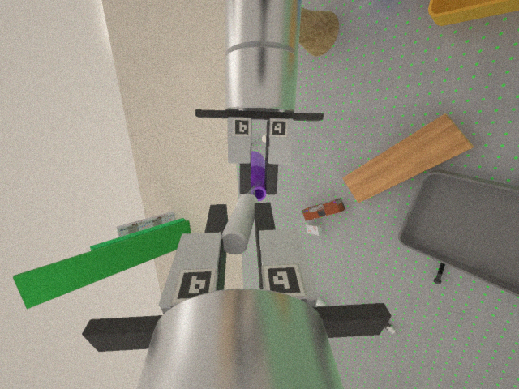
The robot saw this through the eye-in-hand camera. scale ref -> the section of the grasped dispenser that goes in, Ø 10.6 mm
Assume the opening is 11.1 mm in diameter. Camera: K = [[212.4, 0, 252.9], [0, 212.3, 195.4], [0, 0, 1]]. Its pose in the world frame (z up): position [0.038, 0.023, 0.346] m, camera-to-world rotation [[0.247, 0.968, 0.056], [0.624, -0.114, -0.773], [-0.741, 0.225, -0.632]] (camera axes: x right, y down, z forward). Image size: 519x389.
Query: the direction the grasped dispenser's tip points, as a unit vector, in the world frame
[-0.29, -0.58, -0.76]
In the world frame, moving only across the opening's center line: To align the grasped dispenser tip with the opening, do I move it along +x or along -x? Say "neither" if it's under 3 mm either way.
+x
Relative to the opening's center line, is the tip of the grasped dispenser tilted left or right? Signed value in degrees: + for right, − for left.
+10.0
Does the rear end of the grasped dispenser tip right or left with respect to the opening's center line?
Left
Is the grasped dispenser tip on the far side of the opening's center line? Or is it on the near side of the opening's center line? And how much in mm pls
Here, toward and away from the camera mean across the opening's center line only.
11 mm to the near side
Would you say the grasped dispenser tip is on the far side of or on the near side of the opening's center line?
Near side
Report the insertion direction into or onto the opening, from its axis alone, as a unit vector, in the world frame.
[-0.34, -0.69, -0.64]
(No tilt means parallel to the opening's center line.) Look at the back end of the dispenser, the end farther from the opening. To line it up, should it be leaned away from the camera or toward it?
Away
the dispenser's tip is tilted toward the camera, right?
no
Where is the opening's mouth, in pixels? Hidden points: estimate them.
x=258, y=194
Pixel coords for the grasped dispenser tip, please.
x=254, y=186
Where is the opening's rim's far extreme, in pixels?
x=259, y=199
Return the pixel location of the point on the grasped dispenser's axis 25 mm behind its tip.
x=250, y=197
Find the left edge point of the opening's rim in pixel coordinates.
x=252, y=195
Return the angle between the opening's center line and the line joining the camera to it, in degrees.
23.1
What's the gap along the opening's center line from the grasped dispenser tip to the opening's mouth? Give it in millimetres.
Can't tell exactly at this size: roughly 0 to 16 mm. A closer look would settle it.
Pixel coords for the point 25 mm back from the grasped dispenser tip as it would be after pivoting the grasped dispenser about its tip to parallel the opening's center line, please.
x=255, y=197
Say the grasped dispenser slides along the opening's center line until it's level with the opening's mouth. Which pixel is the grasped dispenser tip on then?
x=254, y=183
